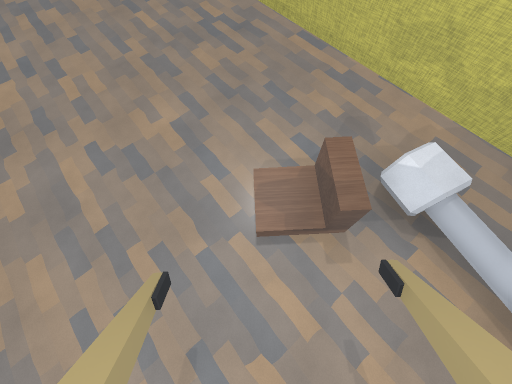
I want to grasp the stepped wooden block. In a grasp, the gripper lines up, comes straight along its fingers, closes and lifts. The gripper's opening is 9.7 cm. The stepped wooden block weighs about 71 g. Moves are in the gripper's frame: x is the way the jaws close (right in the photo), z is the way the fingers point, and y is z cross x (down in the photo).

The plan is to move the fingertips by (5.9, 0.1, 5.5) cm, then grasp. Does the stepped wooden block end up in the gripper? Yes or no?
Yes
